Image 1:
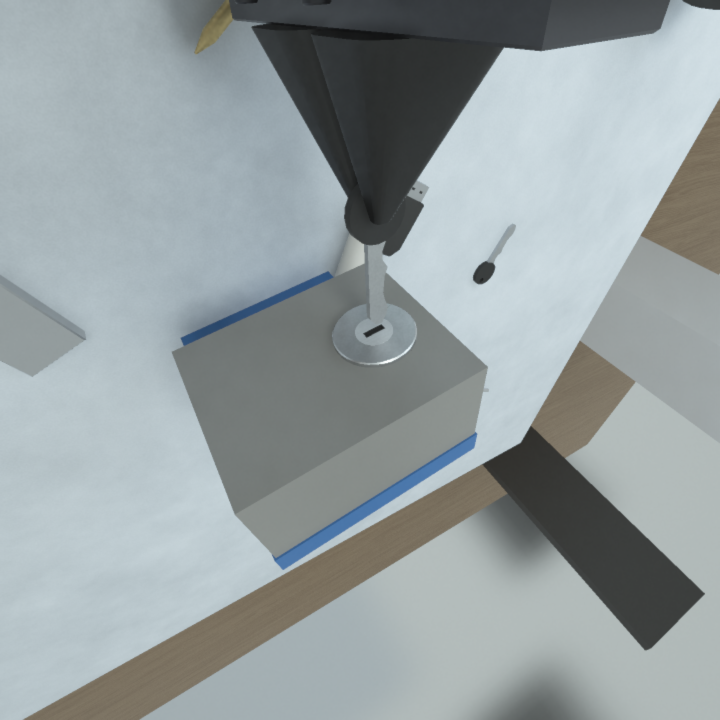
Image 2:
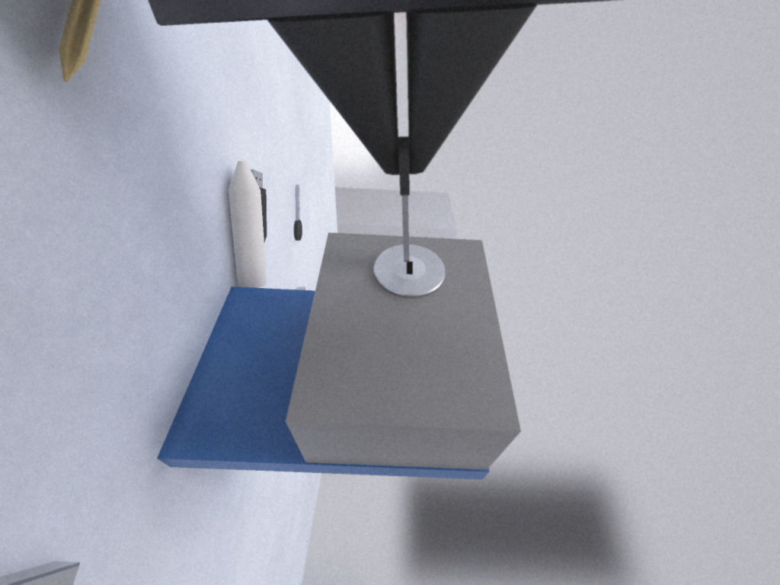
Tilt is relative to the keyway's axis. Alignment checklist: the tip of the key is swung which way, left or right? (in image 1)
left
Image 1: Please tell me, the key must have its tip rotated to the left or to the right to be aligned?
To the right.
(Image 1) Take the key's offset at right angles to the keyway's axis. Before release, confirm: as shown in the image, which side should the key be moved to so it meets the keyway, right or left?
Left
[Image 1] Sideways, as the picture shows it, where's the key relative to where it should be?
Too far right
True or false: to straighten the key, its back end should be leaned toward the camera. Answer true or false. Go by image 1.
true
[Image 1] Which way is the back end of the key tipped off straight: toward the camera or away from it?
The back end is tipped away from the camera.
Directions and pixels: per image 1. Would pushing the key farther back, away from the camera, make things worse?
Yes
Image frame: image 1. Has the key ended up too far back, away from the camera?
Yes
